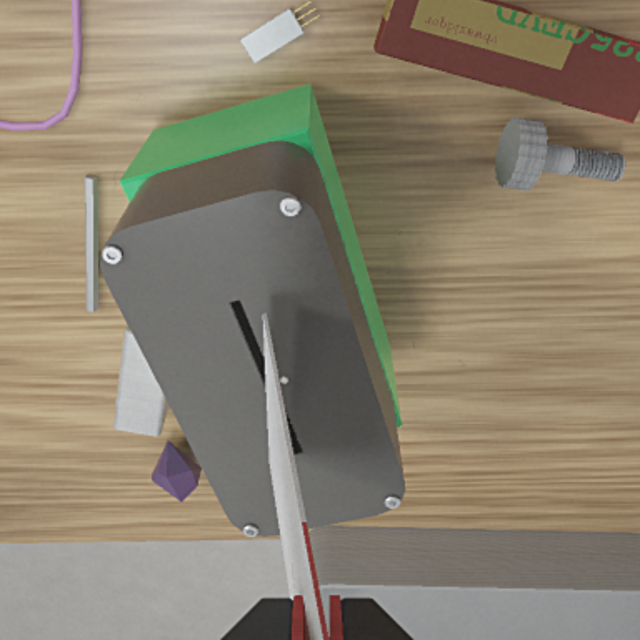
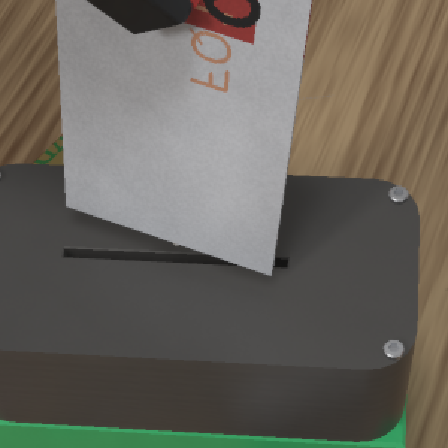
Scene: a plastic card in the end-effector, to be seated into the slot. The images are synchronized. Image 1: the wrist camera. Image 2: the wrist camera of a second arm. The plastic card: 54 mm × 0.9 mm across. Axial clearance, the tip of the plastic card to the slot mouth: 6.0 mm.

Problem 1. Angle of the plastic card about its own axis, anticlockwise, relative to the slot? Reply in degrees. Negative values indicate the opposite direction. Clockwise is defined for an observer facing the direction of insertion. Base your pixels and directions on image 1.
-16
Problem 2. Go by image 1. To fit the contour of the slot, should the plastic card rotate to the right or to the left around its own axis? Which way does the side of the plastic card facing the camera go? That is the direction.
left
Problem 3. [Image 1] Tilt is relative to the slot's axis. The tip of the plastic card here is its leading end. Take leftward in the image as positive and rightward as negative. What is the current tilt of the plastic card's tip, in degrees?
11°
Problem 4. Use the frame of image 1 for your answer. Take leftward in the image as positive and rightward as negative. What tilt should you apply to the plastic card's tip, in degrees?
-11°
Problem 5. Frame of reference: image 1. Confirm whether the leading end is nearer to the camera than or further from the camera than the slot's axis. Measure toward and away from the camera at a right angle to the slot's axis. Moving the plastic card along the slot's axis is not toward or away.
nearer
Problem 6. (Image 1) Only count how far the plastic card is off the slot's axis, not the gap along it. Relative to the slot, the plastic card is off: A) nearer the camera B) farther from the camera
A
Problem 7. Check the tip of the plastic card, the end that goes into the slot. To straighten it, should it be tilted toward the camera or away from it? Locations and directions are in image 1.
Away from it
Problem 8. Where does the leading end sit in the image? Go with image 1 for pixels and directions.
[267, 393]
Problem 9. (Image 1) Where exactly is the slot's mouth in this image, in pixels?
[268, 383]
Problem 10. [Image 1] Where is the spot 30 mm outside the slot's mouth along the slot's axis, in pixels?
[260, 464]
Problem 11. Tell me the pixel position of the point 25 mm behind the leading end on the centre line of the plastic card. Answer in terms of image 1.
[280, 466]
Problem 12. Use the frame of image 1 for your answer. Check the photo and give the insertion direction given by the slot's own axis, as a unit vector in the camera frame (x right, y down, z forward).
[0.00, -0.47, 0.88]
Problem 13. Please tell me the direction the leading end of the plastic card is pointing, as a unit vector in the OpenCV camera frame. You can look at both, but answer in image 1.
[-0.18, -0.52, 0.84]
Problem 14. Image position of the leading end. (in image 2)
[167, 240]
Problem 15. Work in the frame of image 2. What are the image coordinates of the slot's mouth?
[175, 257]
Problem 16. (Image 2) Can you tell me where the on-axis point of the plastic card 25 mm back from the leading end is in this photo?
[171, 159]
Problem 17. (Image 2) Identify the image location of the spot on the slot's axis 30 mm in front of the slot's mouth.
[162, 175]
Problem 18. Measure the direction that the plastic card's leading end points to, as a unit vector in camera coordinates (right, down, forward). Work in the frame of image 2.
[-0.09, 0.59, 0.81]
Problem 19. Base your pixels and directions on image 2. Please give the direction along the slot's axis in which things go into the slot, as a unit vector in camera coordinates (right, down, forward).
[0.03, 0.46, 0.89]
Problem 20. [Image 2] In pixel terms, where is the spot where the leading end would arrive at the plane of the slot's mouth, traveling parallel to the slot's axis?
[170, 255]
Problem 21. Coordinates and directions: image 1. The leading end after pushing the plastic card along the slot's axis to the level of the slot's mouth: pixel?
[269, 379]
